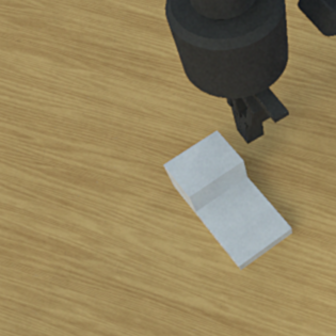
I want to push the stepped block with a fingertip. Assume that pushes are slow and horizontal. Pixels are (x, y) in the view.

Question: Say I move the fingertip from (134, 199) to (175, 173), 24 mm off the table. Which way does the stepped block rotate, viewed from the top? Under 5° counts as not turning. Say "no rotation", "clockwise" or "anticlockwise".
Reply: clockwise
